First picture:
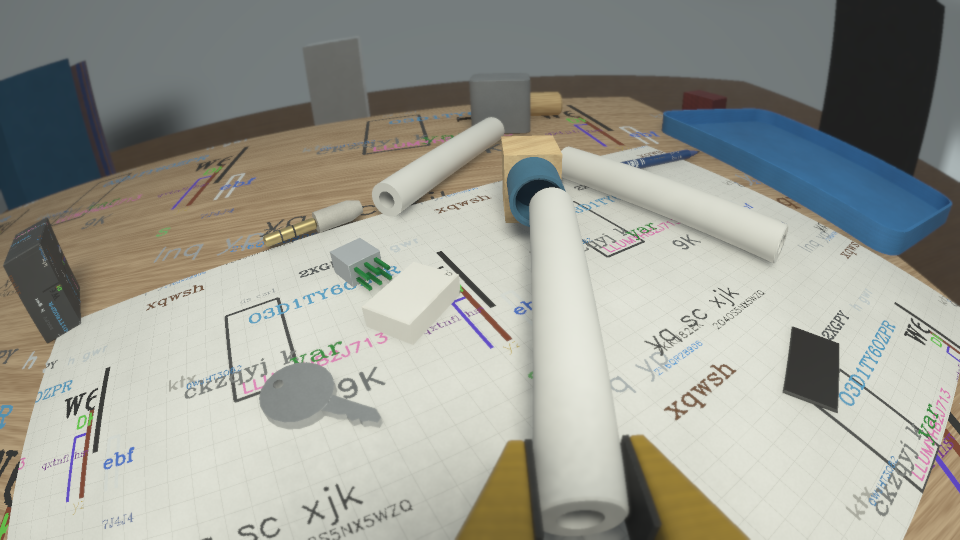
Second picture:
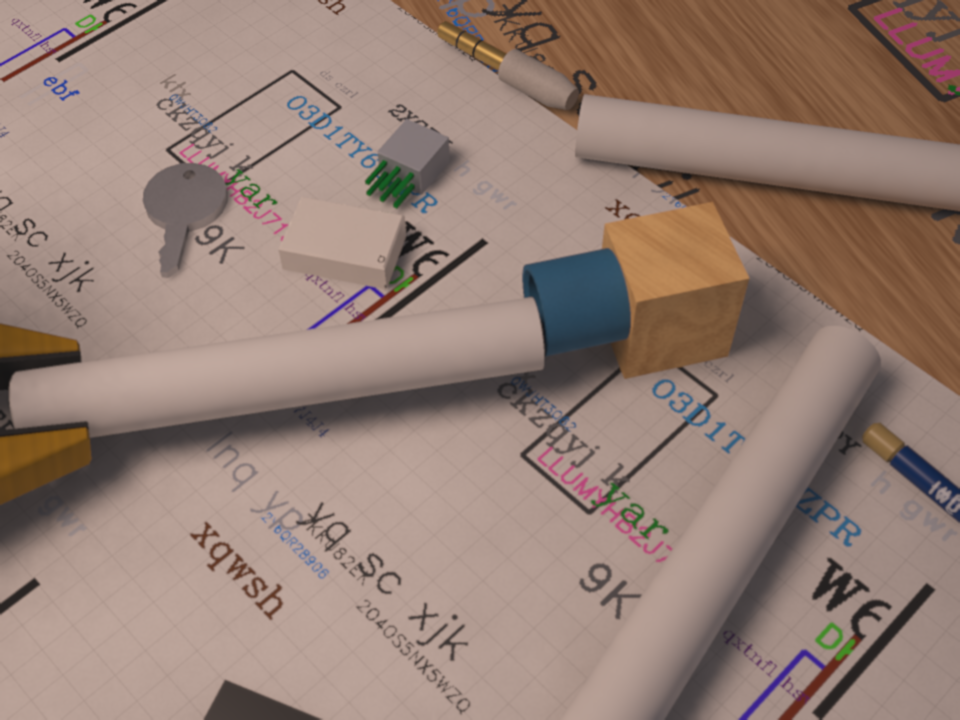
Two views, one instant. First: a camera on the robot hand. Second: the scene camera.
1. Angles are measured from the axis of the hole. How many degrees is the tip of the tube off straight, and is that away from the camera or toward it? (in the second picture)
2.8°, toward the camera
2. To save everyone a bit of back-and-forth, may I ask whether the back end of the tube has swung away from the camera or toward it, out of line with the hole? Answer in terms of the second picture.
Away
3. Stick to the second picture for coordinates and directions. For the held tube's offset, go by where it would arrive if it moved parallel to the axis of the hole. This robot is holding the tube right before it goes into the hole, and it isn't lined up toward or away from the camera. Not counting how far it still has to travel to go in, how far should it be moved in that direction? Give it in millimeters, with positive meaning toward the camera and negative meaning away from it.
-1.1 mm
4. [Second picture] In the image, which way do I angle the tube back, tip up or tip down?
Tip up
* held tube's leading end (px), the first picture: (551, 208)
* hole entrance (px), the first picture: (538, 202)
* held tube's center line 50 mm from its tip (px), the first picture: (559, 272)
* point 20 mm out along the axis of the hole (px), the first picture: (544, 223)
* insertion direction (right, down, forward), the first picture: [0.01, -0.55, 0.83]
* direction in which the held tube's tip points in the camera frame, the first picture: [0.09, -0.56, 0.82]
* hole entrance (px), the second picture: (534, 310)
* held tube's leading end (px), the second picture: (536, 333)
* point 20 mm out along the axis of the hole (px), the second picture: (464, 325)
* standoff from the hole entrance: 0.9 mm
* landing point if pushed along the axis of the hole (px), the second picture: (540, 332)
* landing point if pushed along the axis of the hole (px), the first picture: (551, 207)
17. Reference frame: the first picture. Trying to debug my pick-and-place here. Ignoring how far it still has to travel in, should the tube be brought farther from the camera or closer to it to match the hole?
Closer
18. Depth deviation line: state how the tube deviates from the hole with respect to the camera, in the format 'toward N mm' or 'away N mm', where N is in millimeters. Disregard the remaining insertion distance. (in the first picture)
away 4.1 mm
